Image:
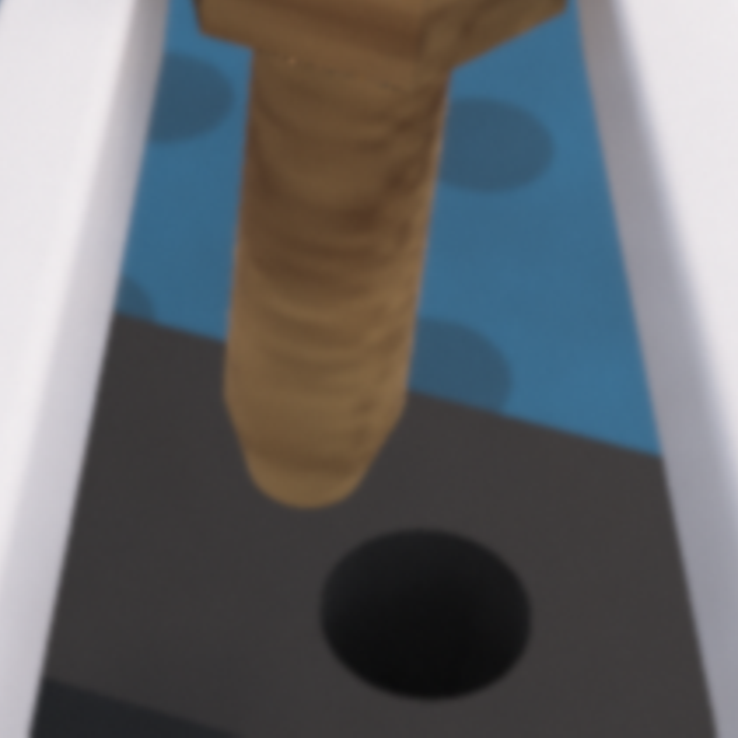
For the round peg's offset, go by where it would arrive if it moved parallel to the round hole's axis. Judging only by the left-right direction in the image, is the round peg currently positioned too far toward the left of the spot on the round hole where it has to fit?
Yes

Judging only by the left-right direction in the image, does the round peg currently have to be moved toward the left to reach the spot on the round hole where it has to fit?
No

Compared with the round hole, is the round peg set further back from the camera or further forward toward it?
Further back

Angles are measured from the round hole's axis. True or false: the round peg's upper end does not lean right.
false
